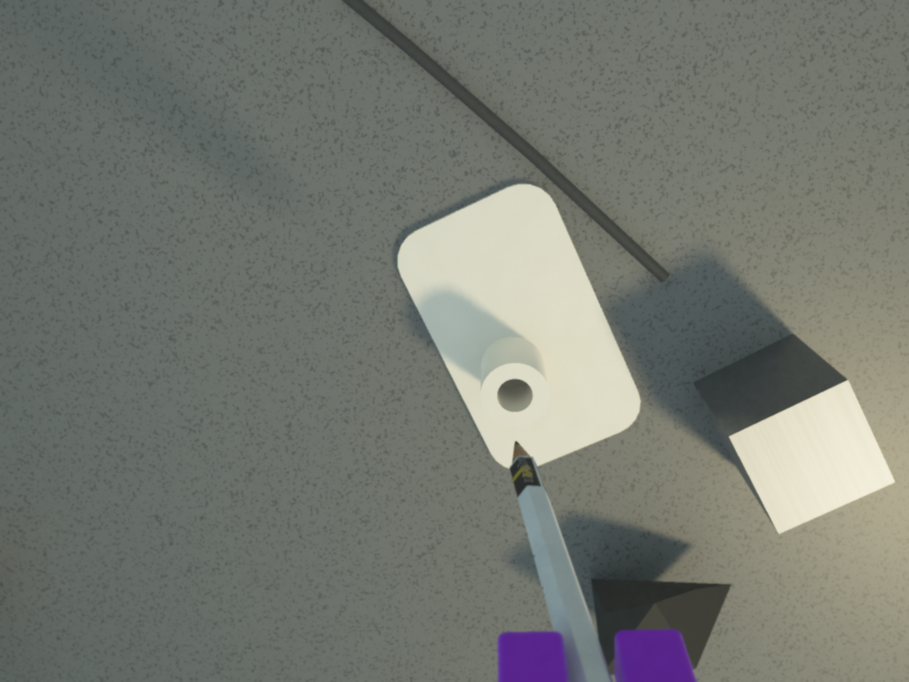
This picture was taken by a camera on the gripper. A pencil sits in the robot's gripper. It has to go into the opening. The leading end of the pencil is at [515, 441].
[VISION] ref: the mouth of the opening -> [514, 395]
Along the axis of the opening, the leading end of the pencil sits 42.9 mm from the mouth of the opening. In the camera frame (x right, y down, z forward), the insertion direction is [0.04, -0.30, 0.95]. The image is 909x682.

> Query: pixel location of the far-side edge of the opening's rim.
[516, 412]
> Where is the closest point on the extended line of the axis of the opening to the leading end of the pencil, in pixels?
[519, 455]
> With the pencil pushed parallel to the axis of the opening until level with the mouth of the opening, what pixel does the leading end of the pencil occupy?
[511, 384]
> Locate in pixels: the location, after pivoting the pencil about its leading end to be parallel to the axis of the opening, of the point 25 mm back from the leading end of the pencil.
[519, 486]
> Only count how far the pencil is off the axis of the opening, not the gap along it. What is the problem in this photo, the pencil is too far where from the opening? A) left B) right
A
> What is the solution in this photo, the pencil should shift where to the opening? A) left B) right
B
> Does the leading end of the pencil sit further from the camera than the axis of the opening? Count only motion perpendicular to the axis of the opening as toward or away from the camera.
No
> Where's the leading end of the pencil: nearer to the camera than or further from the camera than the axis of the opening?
Nearer
